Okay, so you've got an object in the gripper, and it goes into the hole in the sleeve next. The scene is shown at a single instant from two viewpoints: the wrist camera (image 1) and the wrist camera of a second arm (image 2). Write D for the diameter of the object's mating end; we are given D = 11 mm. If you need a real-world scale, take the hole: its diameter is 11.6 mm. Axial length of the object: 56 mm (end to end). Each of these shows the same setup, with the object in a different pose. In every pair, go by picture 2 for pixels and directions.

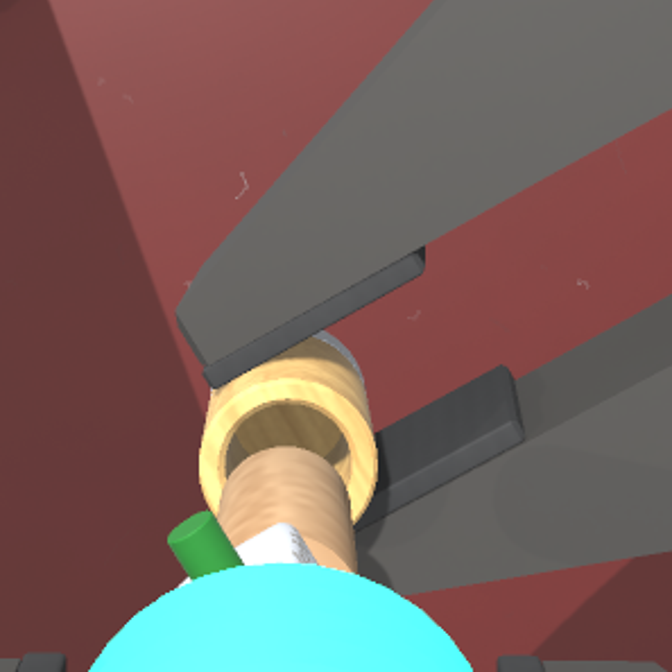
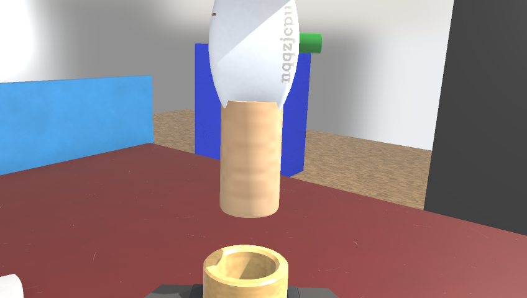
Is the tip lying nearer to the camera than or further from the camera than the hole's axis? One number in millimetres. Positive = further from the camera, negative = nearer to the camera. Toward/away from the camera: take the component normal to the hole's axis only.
0
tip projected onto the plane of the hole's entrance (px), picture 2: (247, 262)

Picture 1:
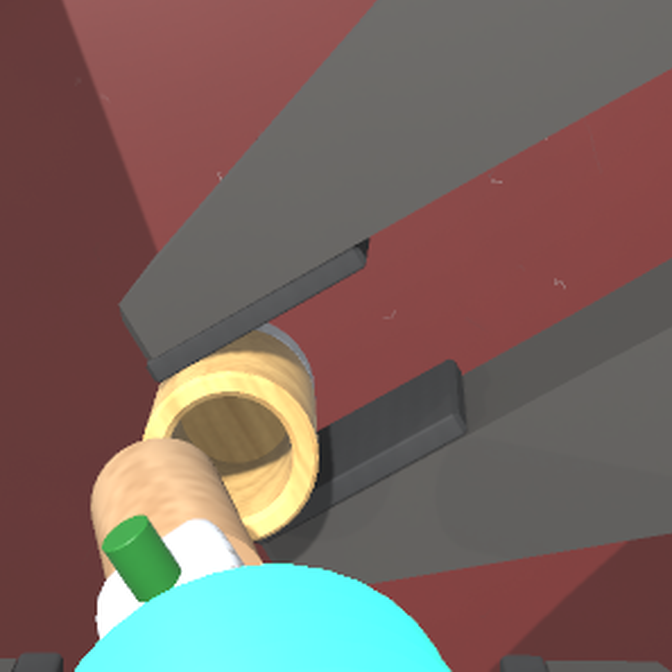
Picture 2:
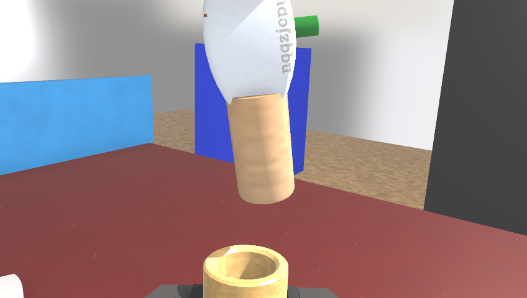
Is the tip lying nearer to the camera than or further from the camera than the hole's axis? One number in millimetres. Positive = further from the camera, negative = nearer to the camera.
+4
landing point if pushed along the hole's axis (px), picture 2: (263, 252)

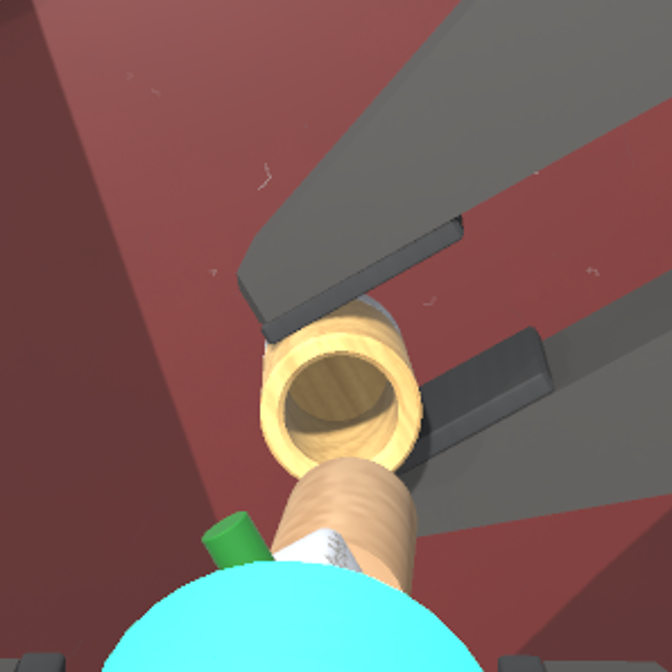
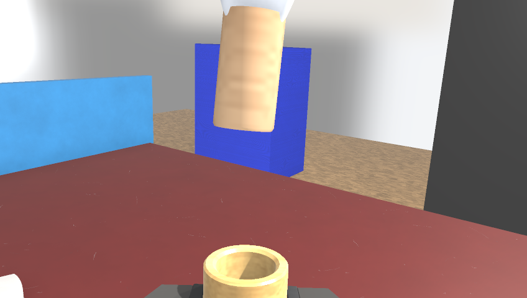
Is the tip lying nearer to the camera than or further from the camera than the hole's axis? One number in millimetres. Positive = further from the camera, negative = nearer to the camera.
+1
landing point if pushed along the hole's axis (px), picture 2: (239, 260)

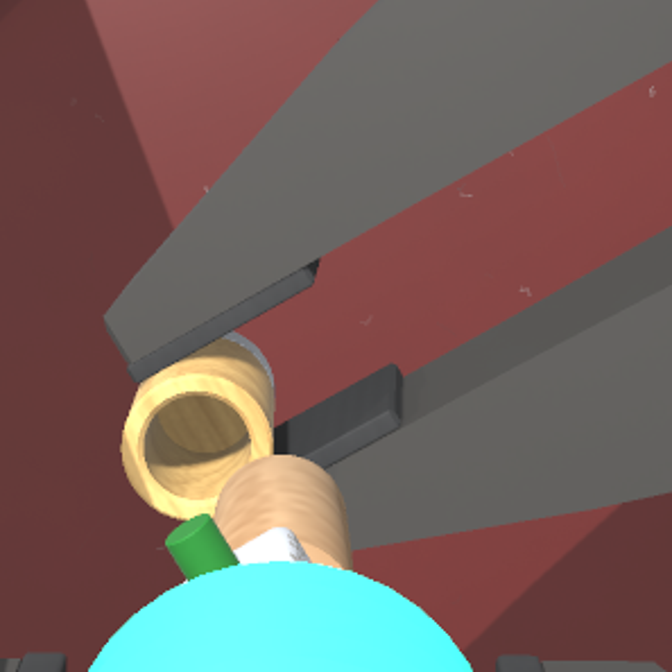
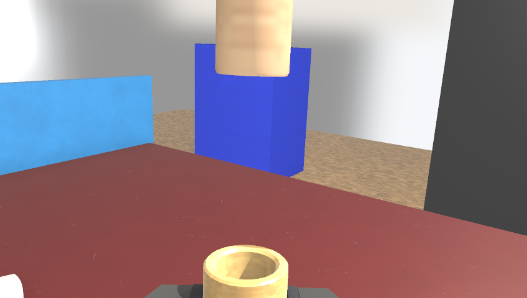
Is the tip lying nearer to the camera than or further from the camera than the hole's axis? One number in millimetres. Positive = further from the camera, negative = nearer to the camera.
-11
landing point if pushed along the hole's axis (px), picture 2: (244, 292)

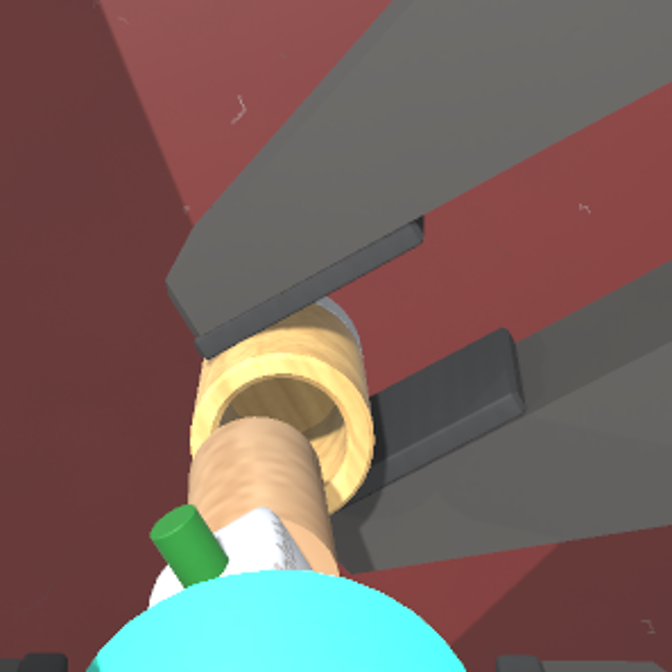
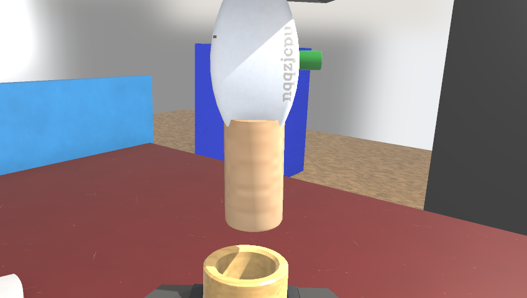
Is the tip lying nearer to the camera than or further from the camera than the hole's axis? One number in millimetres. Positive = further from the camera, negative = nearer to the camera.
+2
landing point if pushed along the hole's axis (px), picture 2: (252, 258)

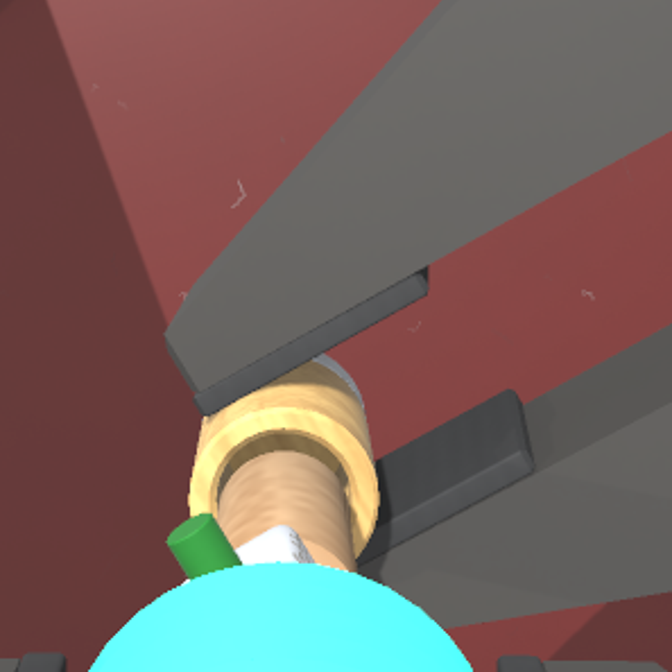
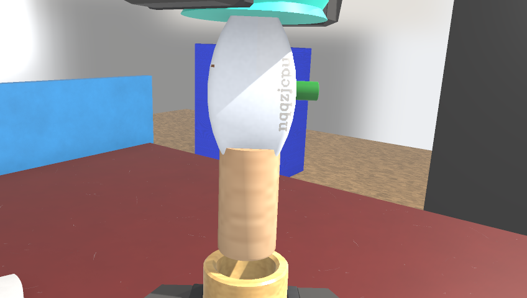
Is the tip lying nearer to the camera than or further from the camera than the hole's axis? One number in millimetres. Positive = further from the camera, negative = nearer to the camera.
0
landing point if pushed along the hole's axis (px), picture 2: (246, 262)
